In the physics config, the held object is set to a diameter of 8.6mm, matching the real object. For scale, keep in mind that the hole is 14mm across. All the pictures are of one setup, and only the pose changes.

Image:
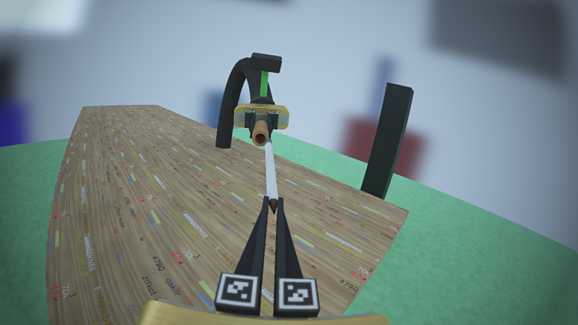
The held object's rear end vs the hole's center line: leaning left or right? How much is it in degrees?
right, 0.4°
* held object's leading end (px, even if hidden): [268, 141]
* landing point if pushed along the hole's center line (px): [268, 140]
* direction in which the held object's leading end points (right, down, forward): [-0.11, -0.43, 0.89]

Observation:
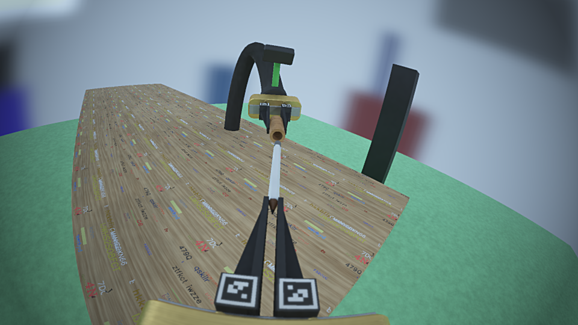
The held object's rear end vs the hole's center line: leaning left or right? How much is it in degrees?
left, 3.5°
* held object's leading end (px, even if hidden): [277, 143]
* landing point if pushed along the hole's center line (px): [276, 135]
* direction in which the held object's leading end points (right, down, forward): [-0.02, -0.41, 0.91]

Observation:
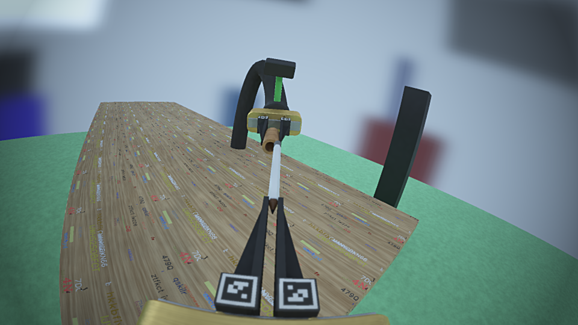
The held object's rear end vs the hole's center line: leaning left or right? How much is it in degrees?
0.0°
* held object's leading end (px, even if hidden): [277, 143]
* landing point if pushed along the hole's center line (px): [277, 142]
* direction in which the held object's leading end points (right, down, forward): [-0.02, -0.41, 0.91]
